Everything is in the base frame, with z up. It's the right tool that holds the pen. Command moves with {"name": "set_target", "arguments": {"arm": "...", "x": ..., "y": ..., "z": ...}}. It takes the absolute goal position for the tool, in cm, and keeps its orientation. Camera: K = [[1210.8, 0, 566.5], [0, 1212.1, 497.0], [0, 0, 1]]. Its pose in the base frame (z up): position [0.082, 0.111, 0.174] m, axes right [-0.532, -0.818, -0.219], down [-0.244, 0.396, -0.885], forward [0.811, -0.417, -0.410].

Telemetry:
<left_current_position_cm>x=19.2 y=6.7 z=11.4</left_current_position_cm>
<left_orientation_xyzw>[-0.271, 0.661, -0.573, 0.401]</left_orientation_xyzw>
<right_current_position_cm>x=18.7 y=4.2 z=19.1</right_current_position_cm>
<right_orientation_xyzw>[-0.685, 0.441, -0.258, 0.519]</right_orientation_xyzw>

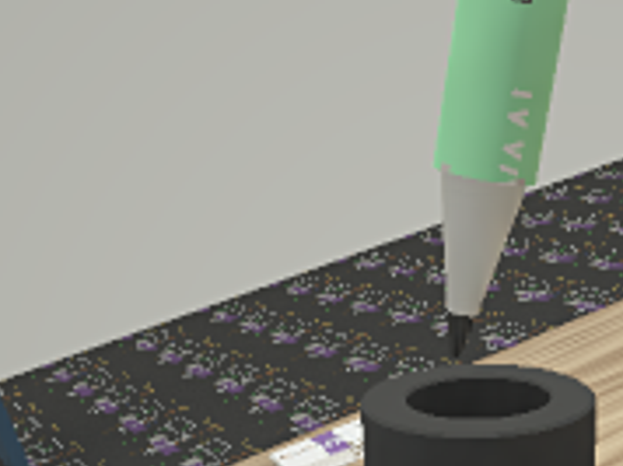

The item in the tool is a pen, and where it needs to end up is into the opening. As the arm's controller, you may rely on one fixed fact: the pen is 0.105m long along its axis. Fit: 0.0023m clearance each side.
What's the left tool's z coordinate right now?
11.4
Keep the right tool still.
{"name": "set_target", "arguments": {"arm": "right", "x": 18.7, "y": 4.2, "z": 19.1}}
